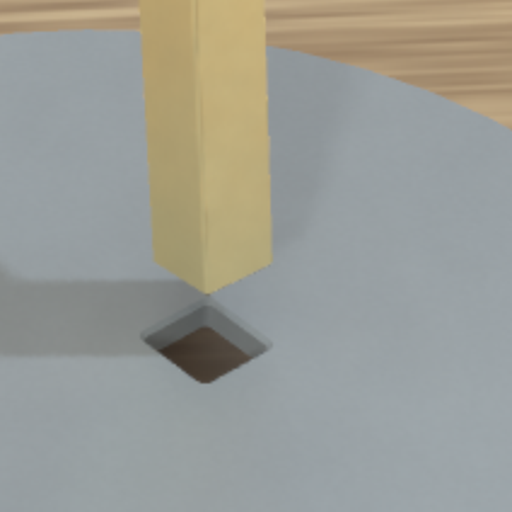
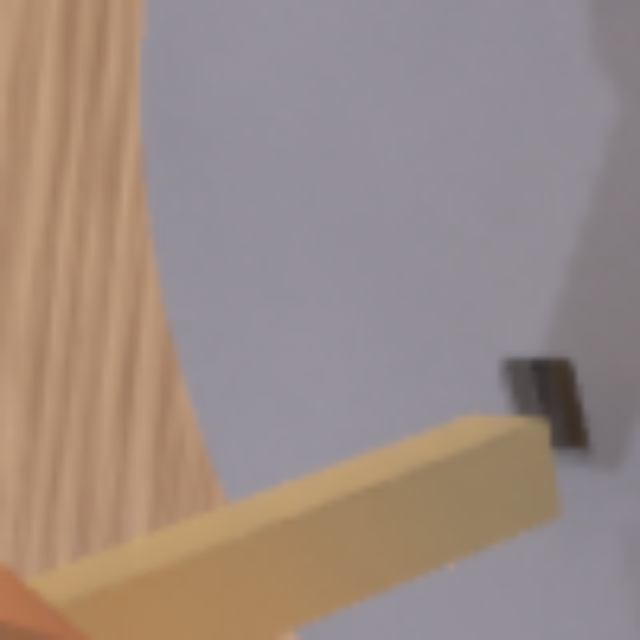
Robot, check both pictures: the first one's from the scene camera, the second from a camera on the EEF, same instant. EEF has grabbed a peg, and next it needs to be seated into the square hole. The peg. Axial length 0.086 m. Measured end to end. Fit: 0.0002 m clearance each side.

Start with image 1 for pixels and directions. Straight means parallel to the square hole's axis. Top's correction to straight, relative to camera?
5° toward the camera.
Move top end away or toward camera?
toward
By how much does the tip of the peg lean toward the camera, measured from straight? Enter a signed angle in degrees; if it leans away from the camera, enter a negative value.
5°
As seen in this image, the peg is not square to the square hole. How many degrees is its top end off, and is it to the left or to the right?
6 degrees, to the left
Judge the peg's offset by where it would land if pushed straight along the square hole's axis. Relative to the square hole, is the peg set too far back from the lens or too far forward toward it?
Too far back from the lens, 4 mm.
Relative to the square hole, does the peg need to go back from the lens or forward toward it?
Forward toward the lens, 4 mm.
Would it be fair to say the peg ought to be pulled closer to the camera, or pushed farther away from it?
pulled
